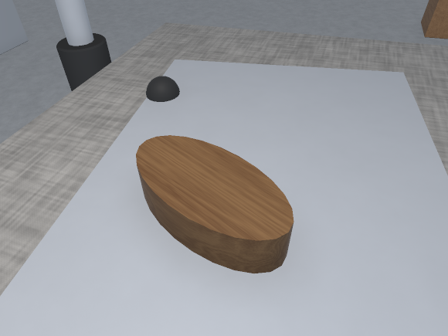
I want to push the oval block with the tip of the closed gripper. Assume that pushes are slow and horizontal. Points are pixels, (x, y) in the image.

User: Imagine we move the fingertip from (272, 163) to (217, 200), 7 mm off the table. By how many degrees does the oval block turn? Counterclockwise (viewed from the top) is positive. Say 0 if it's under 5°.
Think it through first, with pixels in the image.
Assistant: In the image, it goes mostly left.
The center of mass is at (207, 196). Projected to the push's height, it's at (207, 207).
The push's line passes through the center of mass.
Pushing left, through the center of mass, slides it with almost no turn.
Answer: 0
